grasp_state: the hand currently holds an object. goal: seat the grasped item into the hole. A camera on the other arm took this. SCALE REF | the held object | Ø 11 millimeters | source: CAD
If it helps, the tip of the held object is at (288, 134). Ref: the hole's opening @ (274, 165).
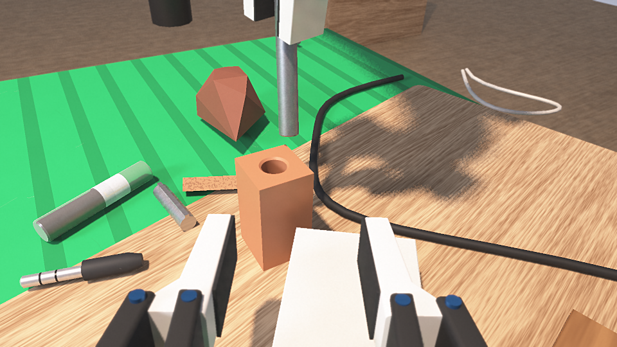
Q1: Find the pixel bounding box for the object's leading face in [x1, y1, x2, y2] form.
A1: [280, 132, 297, 136]

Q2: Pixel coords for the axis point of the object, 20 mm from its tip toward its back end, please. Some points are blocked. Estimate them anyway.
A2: (287, 98)

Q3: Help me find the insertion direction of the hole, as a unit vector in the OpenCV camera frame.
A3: [-0.03, 0.81, 0.58]

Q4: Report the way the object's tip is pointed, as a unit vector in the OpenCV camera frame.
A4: [0.01, 0.95, 0.32]

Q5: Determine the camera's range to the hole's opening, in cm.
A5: 22.4 cm

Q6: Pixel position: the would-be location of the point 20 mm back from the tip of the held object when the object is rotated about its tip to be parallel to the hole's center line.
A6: (288, 101)

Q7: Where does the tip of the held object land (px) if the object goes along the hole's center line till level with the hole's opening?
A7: (288, 144)

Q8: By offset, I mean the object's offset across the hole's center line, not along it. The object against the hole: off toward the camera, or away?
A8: away

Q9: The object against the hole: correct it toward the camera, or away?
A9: toward the camera

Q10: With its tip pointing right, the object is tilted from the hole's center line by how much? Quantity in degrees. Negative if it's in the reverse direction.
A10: 1

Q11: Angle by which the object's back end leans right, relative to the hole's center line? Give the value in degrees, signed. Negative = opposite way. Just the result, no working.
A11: -1

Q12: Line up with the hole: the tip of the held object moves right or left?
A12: Left

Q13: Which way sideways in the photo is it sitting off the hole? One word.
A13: right

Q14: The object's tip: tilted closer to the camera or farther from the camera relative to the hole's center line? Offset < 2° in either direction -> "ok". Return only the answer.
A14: Closer

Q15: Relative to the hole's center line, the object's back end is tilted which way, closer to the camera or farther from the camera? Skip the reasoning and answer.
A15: Farther
